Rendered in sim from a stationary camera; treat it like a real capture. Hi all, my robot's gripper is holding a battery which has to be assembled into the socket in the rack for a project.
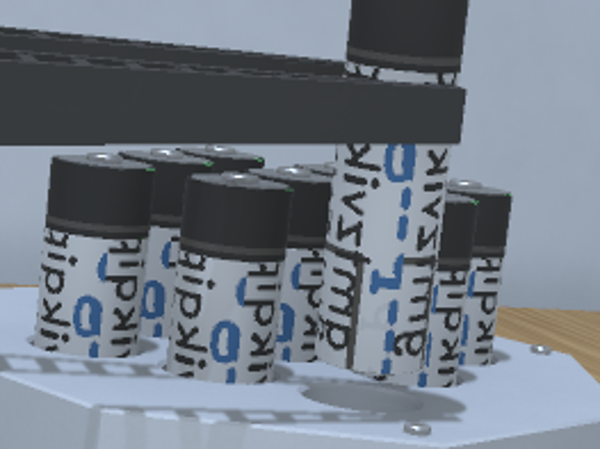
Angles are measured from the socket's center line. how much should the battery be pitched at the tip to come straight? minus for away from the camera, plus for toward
+5°
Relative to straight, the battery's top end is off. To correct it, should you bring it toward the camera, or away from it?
away
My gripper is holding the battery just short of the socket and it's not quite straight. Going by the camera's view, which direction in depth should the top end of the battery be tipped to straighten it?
Away from the camera
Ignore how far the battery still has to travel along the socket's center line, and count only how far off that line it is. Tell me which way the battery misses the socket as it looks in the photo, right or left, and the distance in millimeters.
Right, 0.7 millimeters
